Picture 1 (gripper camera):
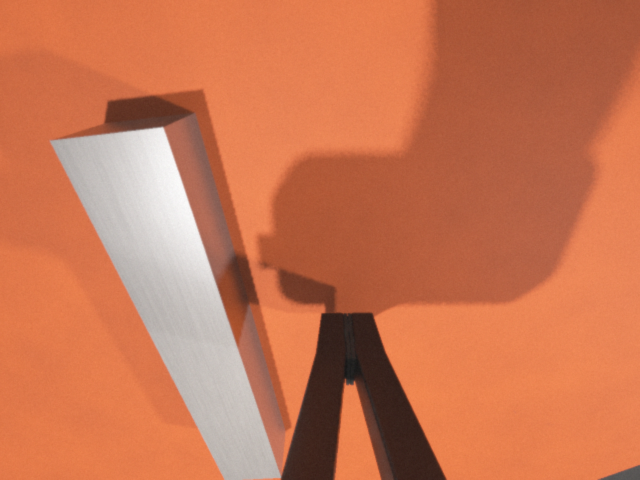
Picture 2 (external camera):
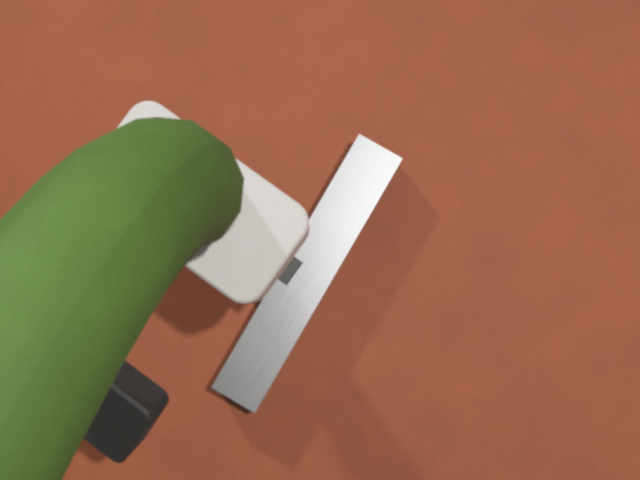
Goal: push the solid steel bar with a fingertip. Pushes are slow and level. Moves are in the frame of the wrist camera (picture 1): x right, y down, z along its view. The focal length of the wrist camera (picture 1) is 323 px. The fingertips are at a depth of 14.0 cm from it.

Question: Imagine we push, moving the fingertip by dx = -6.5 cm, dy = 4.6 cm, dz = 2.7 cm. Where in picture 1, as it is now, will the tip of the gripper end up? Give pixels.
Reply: (216, 401)

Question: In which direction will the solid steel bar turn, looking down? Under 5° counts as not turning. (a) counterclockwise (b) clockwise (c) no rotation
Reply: b

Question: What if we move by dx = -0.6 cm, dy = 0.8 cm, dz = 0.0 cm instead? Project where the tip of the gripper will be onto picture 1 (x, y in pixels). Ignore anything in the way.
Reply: (333, 345)

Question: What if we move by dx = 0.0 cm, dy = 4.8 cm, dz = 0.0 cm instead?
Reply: (346, 437)

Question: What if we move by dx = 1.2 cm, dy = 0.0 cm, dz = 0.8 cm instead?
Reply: (371, 321)

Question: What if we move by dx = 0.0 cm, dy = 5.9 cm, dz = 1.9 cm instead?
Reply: (343, 436)
